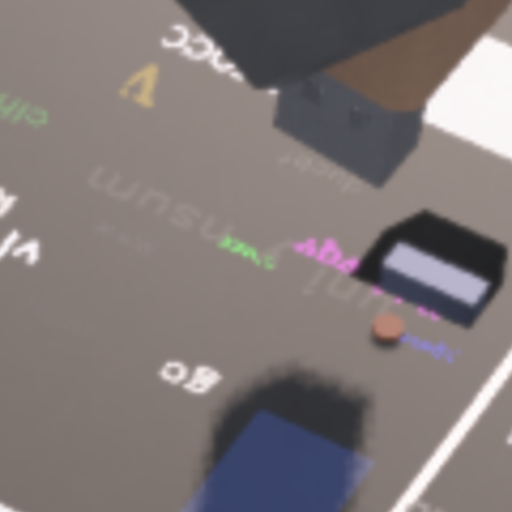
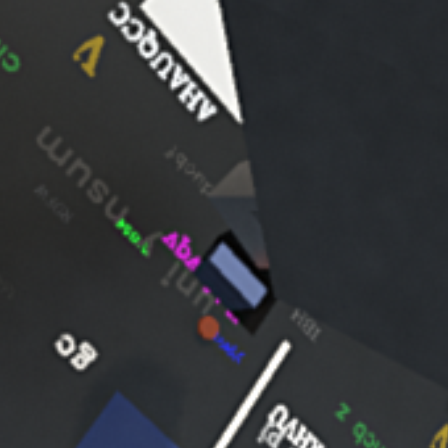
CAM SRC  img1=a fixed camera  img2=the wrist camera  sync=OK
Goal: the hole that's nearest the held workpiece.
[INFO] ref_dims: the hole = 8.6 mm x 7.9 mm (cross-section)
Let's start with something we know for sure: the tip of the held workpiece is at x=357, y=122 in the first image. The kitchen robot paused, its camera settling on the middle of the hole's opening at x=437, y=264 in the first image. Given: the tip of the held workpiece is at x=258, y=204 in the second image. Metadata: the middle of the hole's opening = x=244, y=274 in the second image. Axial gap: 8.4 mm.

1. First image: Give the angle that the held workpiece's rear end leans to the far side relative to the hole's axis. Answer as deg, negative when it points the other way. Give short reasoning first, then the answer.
If it were straight, the held workpiece would be seen about 46° from end-on
It's seen about 37° from end-on
Its rear end leans 46 - 37 = 9° to the near side, so its tip points to the far side
Answer: -9
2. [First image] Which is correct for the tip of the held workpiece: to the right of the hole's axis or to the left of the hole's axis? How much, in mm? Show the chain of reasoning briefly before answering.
Tip at x=357, y=122, hole at x=437, y=264
Gap along the axis ≈ 8.4 mm
Pushed straight in, it lands at x=344, y=217
Its miss has a component of 99.2 px left
Scale that way ≈ 15.88 px/mm
Offset = 99.2 / 15.88 = 6.2 mm
Answer: Left, 6.2 mm
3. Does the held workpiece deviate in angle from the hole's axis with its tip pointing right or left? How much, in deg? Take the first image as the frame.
Left, 1 degree
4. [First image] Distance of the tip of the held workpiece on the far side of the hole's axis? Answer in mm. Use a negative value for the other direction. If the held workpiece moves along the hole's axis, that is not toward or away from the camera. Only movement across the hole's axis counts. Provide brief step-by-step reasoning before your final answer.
The first image: tip at x=357, y=122, hole at x=437, y=264
The second image: tip at x=258, y=204, hole at x=244, y=274
Let g be the gap along the axis, d the offset away from the first image's camera, and s the offset to the right in the first image
s ≈ -6.2 mm
In the first image it looks 8.0 mm out along the axis: 0.7 g + 0.71 d + 0.01 s = 8.0
In the second image it looks -5.7 mm across the axis (down is positive): -0.86 d + 0.51 s = -5.7
Solving: g = 8.5 mm, d = 3.0 mm
Answer: 3.0
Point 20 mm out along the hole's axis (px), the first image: x=473, y=35
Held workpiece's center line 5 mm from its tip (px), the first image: x=366, y=75
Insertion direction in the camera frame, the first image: [-0.06, 0.65, 0.75]
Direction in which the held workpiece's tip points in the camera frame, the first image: [-0.06, 0.53, 0.85]
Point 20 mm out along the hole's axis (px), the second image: x=395, y=246
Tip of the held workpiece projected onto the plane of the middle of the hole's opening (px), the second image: x=197, y=218
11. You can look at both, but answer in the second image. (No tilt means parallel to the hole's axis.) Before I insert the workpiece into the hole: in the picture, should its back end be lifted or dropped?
Lifted
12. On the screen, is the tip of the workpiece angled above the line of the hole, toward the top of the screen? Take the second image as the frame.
Yes
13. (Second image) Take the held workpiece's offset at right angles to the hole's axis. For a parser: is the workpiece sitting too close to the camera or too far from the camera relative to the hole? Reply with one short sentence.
It is too close to the camera.
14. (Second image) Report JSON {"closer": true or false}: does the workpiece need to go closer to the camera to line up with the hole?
{"closer": false}
